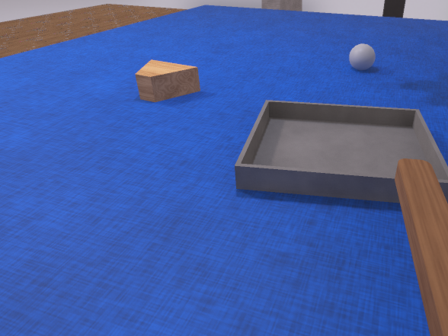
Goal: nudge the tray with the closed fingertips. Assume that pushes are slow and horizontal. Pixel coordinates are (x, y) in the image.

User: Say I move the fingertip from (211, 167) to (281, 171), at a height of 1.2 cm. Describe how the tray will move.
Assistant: It slides, and turns counterclockwise by about 10° (seen from above).
